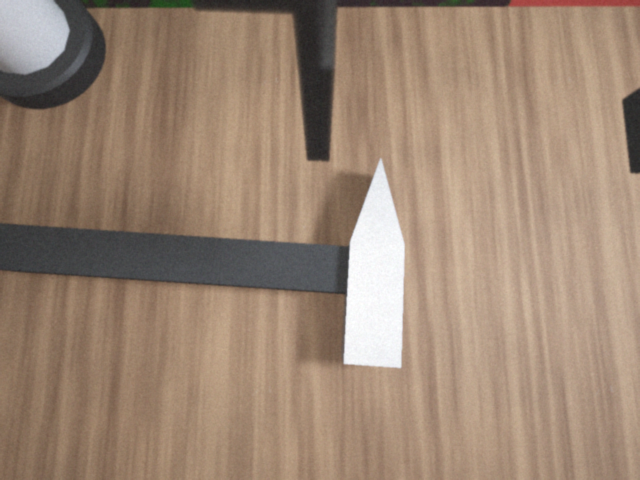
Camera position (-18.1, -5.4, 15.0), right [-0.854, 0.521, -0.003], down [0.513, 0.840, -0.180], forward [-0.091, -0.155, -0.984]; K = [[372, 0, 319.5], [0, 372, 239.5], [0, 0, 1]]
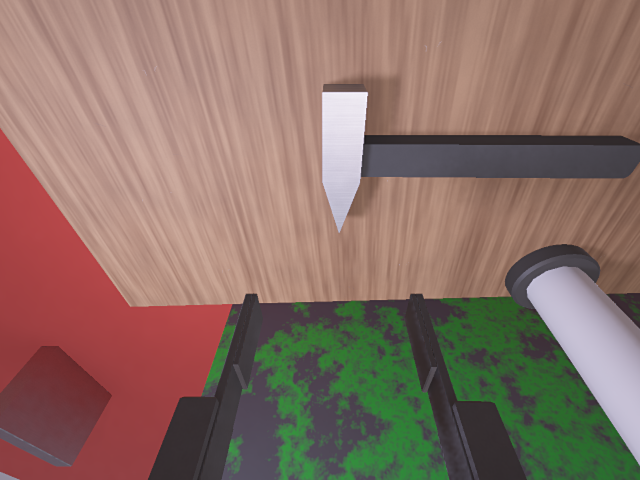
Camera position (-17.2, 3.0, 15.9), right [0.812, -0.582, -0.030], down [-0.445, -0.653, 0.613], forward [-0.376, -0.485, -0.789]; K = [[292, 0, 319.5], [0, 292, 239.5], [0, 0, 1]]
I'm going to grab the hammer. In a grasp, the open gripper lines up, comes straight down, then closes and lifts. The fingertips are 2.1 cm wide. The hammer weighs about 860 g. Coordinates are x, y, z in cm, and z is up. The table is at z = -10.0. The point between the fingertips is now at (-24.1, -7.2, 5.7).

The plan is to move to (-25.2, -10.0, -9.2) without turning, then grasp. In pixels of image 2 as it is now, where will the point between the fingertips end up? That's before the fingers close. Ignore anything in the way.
(338, 207)

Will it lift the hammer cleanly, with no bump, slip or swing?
No.

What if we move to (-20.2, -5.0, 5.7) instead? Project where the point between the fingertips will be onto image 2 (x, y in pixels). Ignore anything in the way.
(377, 248)

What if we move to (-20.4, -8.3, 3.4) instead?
(396, 261)

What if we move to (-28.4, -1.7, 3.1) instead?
(215, 243)

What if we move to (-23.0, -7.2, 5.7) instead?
(349, 299)
